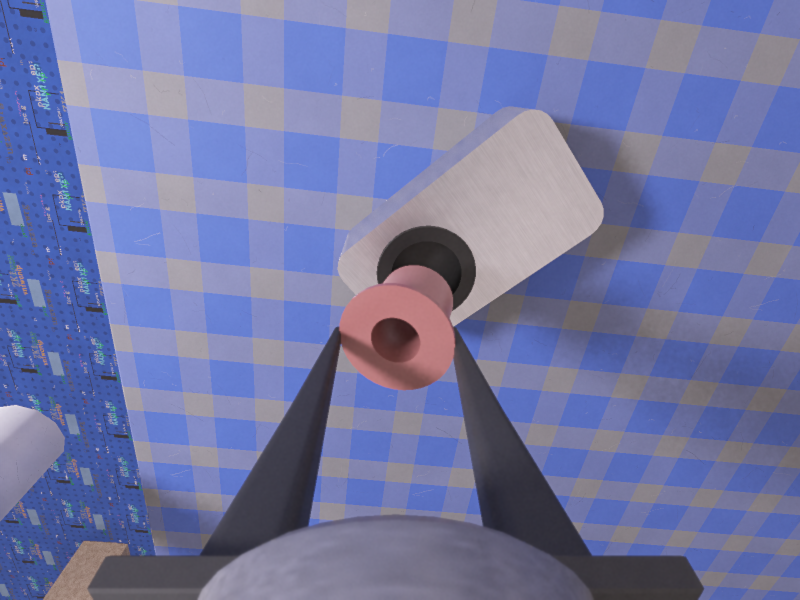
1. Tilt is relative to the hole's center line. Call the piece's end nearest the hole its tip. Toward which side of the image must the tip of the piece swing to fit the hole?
Left

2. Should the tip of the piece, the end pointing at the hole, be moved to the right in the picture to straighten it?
No

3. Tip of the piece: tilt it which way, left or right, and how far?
14° to the left

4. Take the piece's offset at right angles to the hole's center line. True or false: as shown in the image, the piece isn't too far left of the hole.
False

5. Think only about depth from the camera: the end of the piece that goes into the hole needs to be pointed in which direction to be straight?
Toward the camera
